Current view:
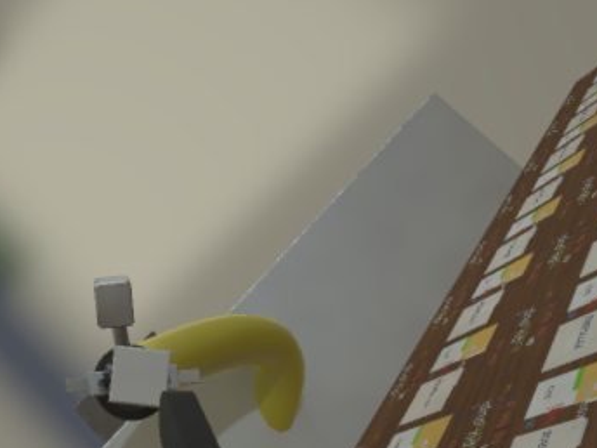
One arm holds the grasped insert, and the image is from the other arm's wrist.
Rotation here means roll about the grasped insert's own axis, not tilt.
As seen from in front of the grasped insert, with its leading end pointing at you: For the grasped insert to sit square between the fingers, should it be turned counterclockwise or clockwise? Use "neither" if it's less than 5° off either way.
counterclockwise

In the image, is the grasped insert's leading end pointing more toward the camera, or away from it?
toward

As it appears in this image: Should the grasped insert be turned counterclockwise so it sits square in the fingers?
yes

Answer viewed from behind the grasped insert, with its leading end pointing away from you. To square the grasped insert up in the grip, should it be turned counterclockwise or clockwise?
clockwise
